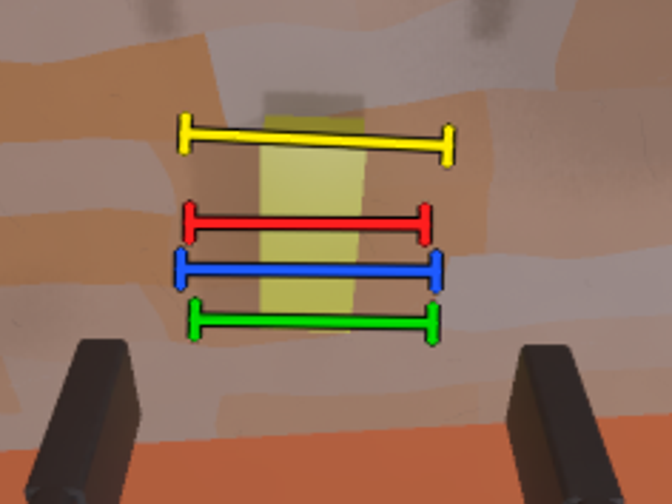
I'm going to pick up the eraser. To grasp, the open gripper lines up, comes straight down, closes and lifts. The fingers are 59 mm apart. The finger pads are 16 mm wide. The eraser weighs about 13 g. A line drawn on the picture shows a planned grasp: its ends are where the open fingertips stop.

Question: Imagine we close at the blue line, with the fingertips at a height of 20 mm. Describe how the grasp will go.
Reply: The fingers miss it, and close on air.
